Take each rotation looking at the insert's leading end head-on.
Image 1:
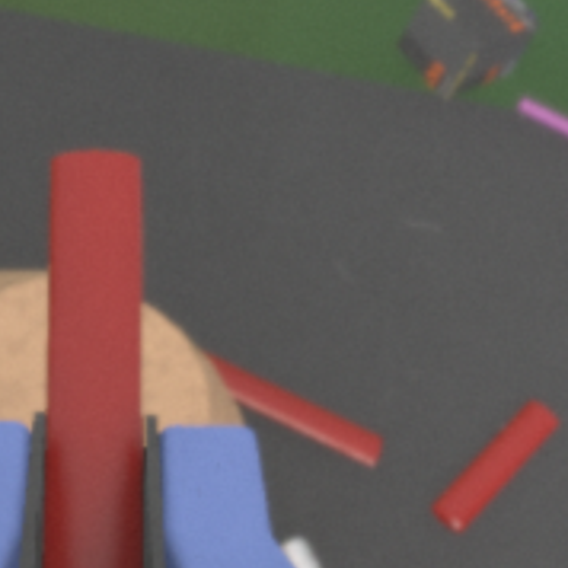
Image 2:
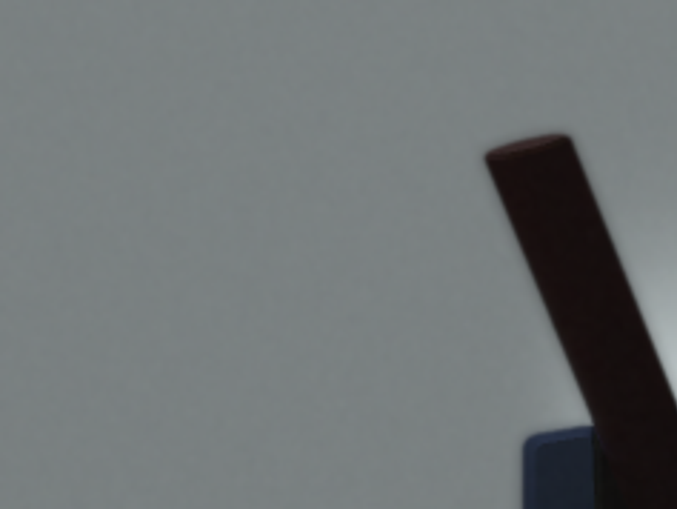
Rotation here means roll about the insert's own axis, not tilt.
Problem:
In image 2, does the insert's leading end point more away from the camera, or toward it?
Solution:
toward
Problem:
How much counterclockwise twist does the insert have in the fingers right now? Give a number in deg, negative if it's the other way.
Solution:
0
